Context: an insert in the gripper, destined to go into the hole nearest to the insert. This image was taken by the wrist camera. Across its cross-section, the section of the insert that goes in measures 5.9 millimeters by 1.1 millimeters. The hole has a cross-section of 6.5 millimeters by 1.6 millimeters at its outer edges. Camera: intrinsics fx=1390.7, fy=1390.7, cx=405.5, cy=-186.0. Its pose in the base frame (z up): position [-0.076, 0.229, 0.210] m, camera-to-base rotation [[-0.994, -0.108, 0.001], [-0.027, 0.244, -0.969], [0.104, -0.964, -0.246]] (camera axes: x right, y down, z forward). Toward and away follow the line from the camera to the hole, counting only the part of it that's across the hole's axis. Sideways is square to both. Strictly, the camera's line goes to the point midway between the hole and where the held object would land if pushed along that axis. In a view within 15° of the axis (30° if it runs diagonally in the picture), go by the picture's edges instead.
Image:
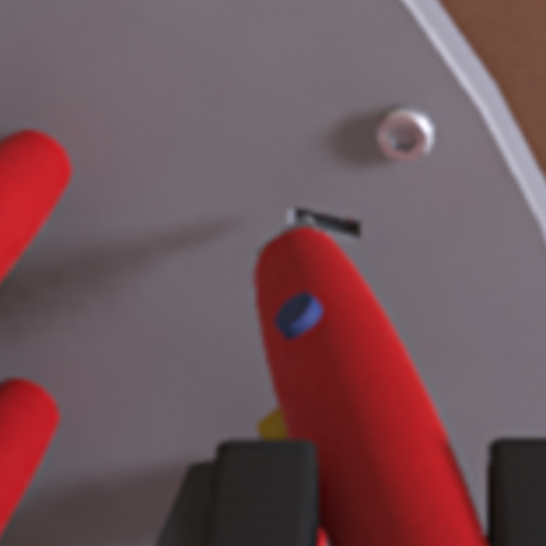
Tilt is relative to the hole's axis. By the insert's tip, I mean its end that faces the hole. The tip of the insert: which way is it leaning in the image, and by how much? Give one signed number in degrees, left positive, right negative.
23°
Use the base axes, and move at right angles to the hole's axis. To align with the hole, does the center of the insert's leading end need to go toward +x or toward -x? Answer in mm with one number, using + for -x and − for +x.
3.0
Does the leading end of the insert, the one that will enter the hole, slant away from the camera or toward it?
away
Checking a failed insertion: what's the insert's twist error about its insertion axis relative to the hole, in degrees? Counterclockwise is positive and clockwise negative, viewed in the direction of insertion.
40°
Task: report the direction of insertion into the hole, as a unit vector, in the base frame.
[-0.17, -0.99, 0.00]
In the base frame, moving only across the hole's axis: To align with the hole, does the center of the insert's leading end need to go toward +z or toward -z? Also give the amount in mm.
-z, 0.2 mm
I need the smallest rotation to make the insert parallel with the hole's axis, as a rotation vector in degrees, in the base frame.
[-6, 1, -26]
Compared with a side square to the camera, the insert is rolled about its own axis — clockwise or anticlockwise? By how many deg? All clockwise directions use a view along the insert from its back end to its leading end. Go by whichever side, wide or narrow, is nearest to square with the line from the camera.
anticlockwise, 14°
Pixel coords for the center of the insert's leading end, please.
[283, 235]
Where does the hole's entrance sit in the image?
[324, 224]
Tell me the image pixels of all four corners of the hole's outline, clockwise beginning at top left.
[292, 210], [358, 223], [356, 238], [291, 225]
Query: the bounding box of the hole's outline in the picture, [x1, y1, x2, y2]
[291, 210, 358, 238]
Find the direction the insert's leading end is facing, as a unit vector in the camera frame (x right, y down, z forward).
[-0.27, -0.16, 0.95]
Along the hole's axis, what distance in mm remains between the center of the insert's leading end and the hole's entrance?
3.6 mm
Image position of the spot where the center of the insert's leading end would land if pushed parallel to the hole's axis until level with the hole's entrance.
[294, 215]
